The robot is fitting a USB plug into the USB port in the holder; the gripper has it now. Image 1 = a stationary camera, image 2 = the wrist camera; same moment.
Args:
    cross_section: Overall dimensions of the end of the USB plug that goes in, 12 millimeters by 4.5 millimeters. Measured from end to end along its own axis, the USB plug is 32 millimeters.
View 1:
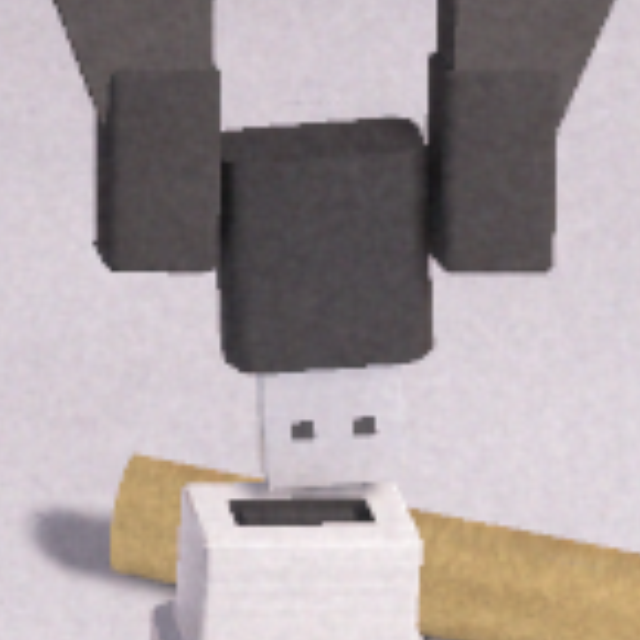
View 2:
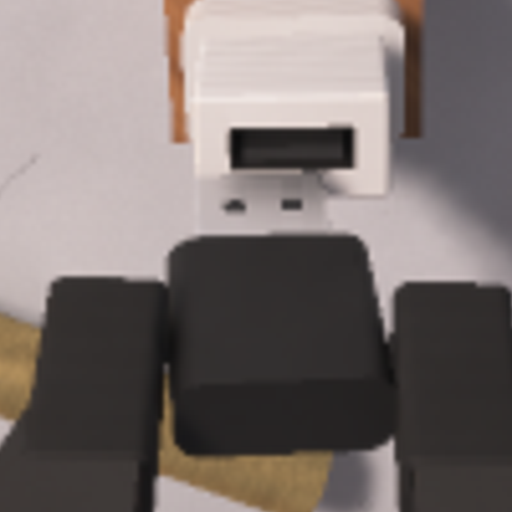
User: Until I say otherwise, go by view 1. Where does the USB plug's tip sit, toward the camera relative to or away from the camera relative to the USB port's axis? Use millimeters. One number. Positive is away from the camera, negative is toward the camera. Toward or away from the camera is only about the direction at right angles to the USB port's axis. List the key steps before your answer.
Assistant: View 1: tip at (332, 474), USB port at (301, 511)
View 2: tip at (258, 193), USB port at (292, 149)
Let g be the gap along the axis, d the offset away from view 1's camera, and s the offset to the right in view 1
s ≈ 2.4 mm
In view 1 it looks 3.5 mm out along the axis: 0.88 g + 0.47 d = 3.5
In view 2 it looks 4.2 mm out along the axis: 0.51 g + 0.85 d - 0.15 s = 4.2
Solving: g = 1.6 mm, d = 4.4 mm
Final answer: 4.4
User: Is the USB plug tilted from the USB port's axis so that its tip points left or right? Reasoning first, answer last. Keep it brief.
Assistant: Tip at (332, 474)
30 mm back along its center line: (318, 165)
If it were straight, that would be at (353, 163)
The difference has a component of 34.8 px left
At about 11.99 px/mm, that's 34.8 / 11.99 = 2.9 mm
Its back end leans asin(2.9 / 30) = 6° that way, so its tip points right
Final answer: right
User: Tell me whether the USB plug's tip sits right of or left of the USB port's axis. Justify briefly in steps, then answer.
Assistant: Tip at (332, 474), USB port at (301, 511)
Gap along the axis ≈ 1.6 mm
Pushed straight in, it lands at (331, 490)
Its miss has a component of 28.5 px right
Scale that way ≈ 11.81 px/mm
Offset = 28.5 / 11.81 = 2.4 mm
Final answer: right
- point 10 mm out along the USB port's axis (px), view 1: (308, 409)
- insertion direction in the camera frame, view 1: [0.01, 0.95, 0.33]
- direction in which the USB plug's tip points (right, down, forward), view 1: [0.11, 0.94, 0.32]
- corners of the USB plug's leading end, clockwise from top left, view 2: (195, 174), (321, 170), (320, 211), (195, 215)
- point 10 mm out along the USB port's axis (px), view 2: (291, 206)
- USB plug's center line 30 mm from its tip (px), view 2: (283, 397)
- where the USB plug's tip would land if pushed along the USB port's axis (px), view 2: (258, 184)
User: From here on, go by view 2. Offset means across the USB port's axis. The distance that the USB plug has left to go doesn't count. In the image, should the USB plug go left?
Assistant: No
